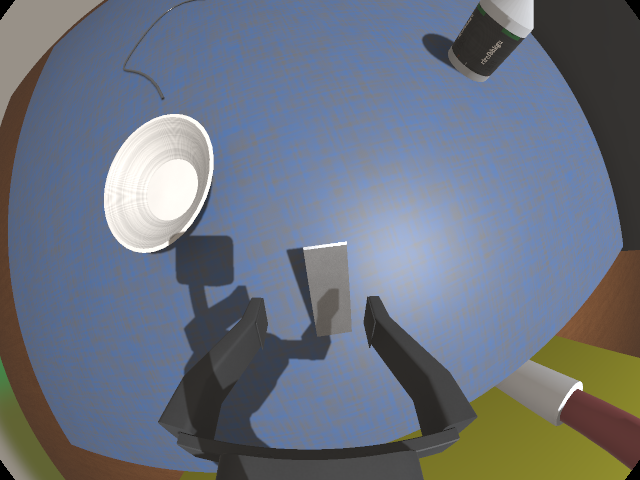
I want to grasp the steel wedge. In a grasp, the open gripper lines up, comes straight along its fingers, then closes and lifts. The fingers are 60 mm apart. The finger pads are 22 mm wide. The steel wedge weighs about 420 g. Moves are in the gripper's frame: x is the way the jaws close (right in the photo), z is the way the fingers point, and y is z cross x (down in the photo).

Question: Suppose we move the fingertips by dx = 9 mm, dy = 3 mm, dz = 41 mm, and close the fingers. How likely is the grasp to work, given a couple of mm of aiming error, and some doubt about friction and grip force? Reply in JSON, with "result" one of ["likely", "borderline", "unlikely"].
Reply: {"result": "unlikely"}

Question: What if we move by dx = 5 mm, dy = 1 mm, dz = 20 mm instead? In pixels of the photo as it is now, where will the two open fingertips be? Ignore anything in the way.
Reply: [278, 292] and [367, 291]

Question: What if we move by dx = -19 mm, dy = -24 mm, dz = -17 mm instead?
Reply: [219, 298] and [338, 299]

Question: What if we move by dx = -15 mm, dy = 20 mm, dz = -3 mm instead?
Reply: [246, 336] and [338, 337]

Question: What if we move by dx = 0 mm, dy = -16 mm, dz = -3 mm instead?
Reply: [261, 294] and [369, 293]

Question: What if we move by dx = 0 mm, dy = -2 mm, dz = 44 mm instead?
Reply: [274, 269] and [354, 268]

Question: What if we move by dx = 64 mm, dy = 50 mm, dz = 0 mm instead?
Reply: [361, 358] and [434, 349]

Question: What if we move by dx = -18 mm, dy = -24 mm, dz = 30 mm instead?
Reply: [243, 252] and [333, 251]
